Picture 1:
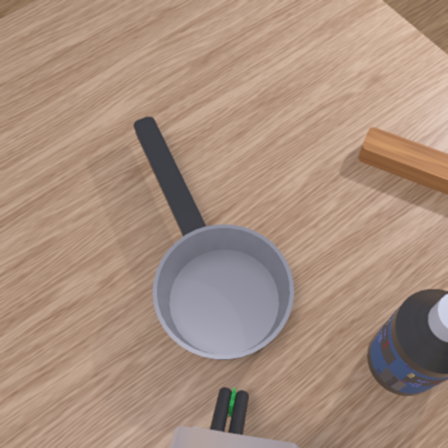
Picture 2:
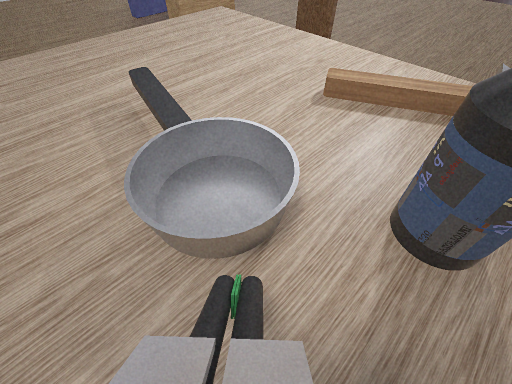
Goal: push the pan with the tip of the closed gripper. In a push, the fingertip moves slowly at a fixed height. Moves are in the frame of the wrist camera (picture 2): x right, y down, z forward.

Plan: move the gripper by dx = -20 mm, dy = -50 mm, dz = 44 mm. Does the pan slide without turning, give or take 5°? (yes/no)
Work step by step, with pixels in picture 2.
The push goes from (238, 284) to (212, 187).
In picture 2, it goes mostly up.
The center of mass is at (209, 176). Projected to the push's height, it's at (206, 158).
The push's line passes through the center of mass.
Pushing up, through the center of mass, slides it with almost no turn.
Answer: yes
